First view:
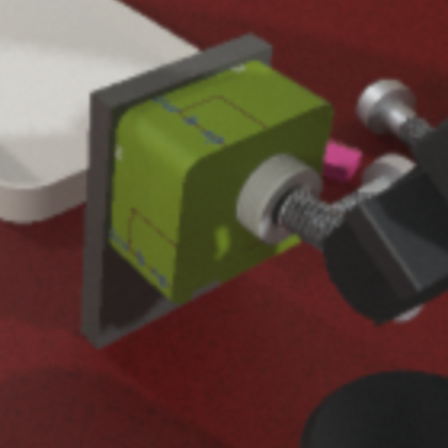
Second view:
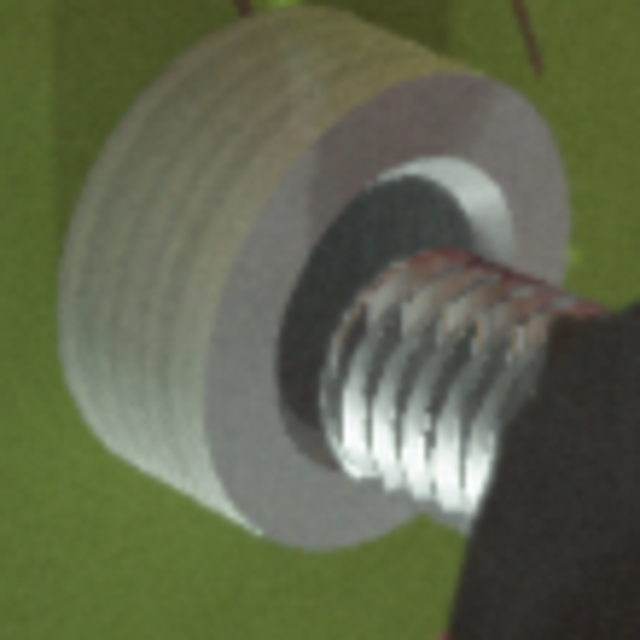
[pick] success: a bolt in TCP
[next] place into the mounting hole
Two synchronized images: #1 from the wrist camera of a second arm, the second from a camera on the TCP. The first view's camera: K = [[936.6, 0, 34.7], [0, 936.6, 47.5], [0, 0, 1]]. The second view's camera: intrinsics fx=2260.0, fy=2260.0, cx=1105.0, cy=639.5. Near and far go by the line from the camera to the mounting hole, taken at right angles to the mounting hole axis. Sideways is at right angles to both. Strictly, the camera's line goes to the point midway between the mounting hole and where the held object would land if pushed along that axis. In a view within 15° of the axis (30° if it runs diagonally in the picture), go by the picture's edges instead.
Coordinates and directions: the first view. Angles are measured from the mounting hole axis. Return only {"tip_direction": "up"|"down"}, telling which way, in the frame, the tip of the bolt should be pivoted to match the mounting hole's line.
{"tip_direction": "up"}
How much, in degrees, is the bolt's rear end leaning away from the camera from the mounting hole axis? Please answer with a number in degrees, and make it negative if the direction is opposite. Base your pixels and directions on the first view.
5
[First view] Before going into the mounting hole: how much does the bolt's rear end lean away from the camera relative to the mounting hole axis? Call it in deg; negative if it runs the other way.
5
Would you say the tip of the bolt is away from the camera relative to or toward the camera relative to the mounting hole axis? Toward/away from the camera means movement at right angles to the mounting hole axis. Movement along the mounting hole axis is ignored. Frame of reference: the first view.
toward
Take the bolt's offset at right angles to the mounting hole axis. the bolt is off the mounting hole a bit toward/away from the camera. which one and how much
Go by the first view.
toward, 1.9 mm
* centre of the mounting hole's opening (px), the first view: (290, 207)
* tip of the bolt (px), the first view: (291, 208)
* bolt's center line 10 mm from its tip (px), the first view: (323, 226)
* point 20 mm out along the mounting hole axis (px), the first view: (349, 250)
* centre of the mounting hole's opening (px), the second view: (401, 318)
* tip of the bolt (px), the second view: (416, 368)
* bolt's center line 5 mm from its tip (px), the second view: (494, 402)
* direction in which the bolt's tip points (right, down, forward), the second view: [-0.84, -0.36, 0.42]
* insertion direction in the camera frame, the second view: [-0.86, -0.43, 0.29]
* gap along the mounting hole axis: 1.3 mm
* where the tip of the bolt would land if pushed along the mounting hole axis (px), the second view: (394, 356)
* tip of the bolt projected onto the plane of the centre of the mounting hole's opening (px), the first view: (287, 205)
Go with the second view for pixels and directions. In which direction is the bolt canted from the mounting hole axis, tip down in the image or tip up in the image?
down
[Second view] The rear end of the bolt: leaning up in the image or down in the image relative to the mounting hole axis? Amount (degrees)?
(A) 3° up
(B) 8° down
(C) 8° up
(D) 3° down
A
